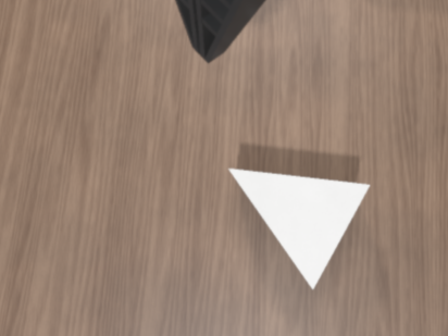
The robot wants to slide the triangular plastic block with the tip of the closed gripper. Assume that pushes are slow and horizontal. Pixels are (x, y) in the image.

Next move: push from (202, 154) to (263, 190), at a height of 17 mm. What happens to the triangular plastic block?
It slides along with almost no turn.
